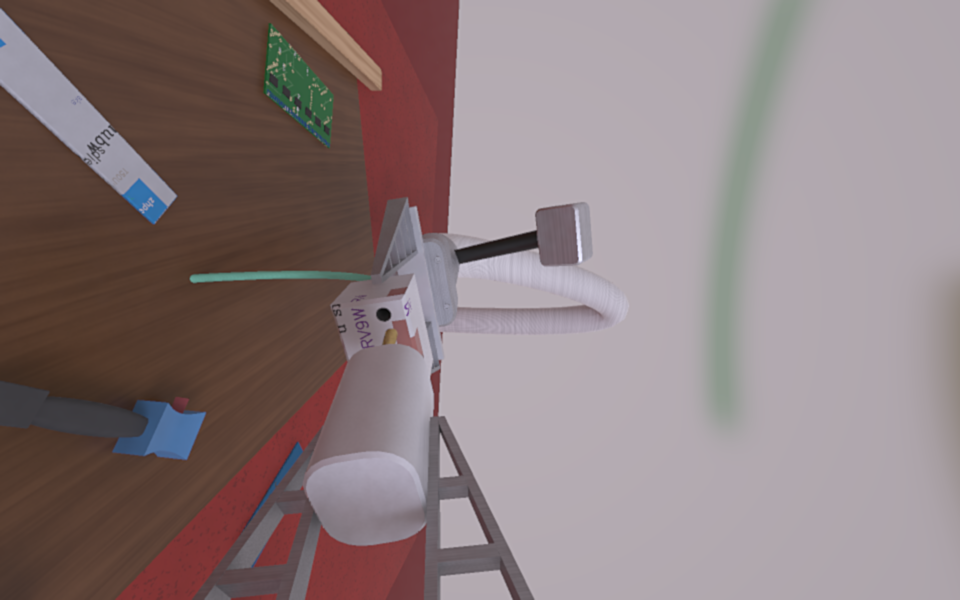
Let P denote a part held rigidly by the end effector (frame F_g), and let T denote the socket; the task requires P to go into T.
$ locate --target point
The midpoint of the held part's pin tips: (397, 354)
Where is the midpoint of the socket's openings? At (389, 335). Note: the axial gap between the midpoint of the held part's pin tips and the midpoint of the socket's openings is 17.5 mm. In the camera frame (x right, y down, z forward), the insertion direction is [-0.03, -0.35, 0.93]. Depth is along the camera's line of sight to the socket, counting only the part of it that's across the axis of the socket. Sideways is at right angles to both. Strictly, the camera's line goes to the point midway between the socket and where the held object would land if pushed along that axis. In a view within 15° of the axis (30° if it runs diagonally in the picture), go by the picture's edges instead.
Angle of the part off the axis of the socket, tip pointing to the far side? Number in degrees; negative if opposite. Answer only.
-5

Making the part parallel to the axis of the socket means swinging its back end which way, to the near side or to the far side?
near side

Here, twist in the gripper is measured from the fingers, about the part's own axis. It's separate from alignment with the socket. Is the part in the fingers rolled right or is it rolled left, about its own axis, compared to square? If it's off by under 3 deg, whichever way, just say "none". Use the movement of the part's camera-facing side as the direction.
left

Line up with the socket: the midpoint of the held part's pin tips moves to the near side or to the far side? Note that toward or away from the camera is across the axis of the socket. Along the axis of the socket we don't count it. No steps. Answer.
far side

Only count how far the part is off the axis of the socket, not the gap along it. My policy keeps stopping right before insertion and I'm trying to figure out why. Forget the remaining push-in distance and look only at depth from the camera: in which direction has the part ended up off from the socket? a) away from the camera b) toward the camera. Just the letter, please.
b

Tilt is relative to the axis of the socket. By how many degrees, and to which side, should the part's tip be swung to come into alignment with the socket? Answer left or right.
5 degrees, right
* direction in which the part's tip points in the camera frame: [-0.08, -0.45, 0.89]
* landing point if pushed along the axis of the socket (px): (404, 333)
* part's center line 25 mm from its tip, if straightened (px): (383, 393)
